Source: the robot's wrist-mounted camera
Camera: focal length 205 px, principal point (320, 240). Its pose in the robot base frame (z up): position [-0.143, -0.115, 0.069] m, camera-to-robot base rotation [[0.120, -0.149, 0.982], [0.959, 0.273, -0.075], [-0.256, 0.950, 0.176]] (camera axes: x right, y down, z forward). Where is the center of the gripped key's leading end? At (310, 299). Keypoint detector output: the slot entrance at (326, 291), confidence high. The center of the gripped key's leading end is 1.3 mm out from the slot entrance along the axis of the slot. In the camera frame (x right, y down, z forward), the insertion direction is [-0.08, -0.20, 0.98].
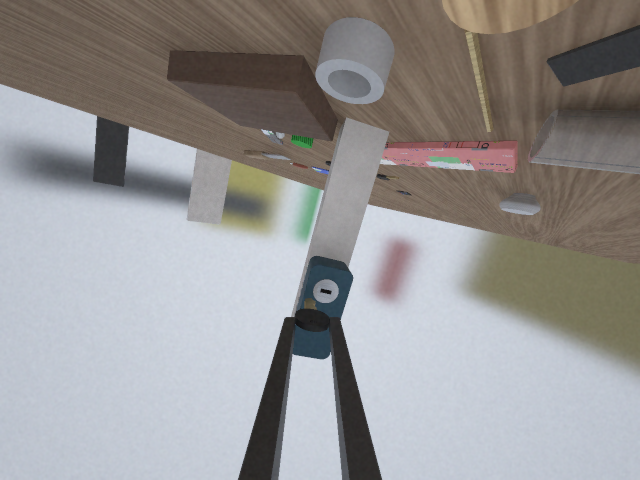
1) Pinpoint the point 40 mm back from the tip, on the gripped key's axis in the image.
(312, 326)

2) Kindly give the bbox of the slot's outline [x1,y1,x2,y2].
[319, 288, 332, 294]

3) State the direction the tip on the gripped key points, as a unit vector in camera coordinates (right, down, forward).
[-0.09, -0.10, 0.99]

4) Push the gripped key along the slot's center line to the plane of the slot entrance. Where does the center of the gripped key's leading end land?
(310, 299)

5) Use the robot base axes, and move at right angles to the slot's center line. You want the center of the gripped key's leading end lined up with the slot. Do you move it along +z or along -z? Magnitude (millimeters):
-z, 8.9 mm

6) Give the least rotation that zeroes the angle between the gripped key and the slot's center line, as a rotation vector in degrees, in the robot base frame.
[1, 6, -1]

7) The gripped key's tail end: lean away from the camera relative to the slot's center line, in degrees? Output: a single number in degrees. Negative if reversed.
-6

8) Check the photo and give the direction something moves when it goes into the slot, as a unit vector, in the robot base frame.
[0.98, -0.21, 0.00]

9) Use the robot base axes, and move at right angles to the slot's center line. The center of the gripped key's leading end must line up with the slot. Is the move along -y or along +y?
+y

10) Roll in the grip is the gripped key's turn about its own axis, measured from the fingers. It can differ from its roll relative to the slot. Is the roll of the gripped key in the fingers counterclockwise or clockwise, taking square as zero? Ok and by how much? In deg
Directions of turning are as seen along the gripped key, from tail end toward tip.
clockwise, 10°

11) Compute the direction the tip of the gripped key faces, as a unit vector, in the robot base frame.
[0.98, -0.19, 0.10]

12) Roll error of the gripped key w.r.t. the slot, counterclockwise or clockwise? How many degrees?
counterclockwise, 4°

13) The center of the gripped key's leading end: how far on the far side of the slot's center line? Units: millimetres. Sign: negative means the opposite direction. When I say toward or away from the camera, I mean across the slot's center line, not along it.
4.1

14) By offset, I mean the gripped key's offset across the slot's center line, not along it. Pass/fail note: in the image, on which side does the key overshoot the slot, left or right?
Left

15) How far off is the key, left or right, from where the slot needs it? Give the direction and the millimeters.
13.3 mm left
